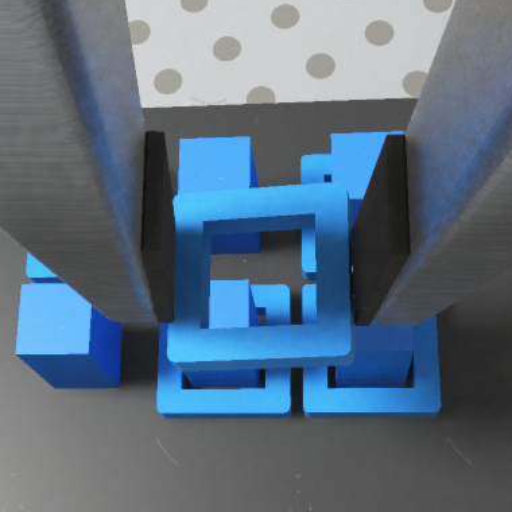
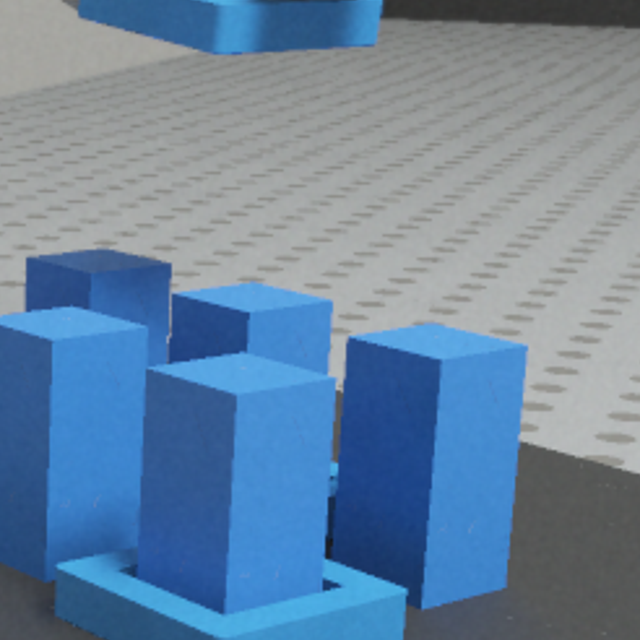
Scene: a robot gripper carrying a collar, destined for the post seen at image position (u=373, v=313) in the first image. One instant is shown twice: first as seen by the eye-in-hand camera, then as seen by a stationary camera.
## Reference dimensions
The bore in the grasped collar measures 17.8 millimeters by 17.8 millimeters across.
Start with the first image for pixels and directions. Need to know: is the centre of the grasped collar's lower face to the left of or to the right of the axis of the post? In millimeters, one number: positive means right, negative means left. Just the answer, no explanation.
-18.3
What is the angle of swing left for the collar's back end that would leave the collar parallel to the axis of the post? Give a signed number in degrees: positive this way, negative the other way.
-6
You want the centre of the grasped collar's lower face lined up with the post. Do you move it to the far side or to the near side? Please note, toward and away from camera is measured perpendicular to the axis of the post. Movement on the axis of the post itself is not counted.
Far side
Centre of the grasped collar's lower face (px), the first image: (264, 283)
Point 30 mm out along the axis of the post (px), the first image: (379, 258)
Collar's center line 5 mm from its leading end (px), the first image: (259, 273)
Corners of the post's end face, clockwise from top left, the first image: (334, 278), (410, 276), (413, 350), (335, 351)
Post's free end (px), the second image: (98, 260)
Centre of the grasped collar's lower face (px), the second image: (224, 31)
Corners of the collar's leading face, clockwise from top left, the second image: (73, 16), (231, 9), (380, 46), (217, 56)
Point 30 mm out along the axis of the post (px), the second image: (106, 41)
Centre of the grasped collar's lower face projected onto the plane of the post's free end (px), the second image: (212, 277)
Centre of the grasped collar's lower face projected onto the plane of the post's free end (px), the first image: (276, 338)
